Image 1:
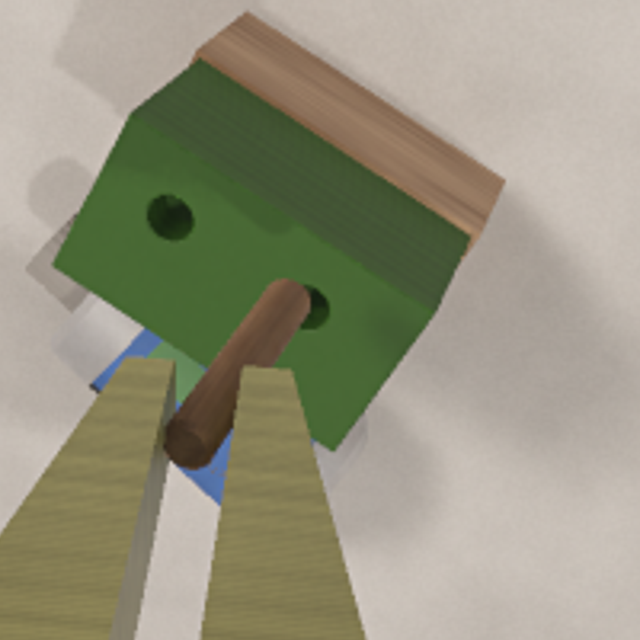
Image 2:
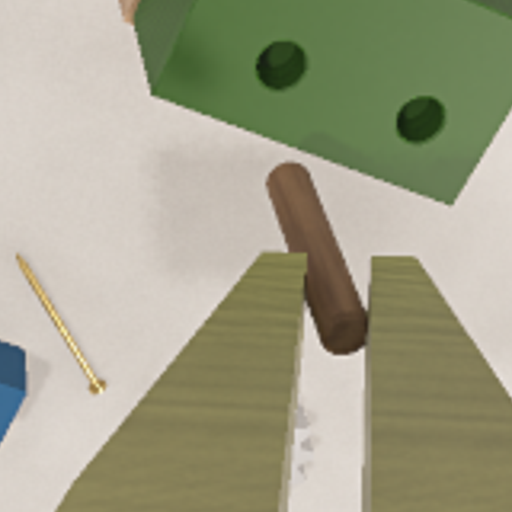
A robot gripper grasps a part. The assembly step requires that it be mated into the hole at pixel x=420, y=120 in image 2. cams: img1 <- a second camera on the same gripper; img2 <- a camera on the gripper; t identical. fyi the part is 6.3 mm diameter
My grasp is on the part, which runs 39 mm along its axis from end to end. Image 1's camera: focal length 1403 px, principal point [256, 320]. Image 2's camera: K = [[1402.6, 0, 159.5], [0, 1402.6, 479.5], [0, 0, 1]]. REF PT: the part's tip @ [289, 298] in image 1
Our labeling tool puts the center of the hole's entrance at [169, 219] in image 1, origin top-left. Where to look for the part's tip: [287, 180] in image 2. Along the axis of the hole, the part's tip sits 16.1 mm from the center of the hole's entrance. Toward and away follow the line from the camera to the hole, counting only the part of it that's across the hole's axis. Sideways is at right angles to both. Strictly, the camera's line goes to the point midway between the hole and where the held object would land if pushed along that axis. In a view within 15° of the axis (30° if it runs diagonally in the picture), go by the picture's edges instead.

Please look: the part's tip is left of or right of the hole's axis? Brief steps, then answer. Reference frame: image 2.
Tip at [287, 180], hole at [420, 120]
Gap along the axis ≈ 16.1 mm
Pushed straight in, it lands at [268, 128]
Its miss has a component of 141.5 px left
Scale that way ≈ 6.88 px/mm
Offset = 141.5 / 6.88 = 20.6 mm
So: Left
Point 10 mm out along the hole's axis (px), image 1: [143, 245]
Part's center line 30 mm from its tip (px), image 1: [213, 407]
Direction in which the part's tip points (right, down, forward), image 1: [0.31, -0.43, 0.85]
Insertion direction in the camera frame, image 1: [0.31, -0.43, 0.85]
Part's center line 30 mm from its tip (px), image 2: [331, 295]
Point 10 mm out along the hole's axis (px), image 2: [438, 151]
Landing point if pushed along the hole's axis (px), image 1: [321, 251]
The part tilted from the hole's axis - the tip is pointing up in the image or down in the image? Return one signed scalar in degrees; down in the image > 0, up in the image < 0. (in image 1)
0
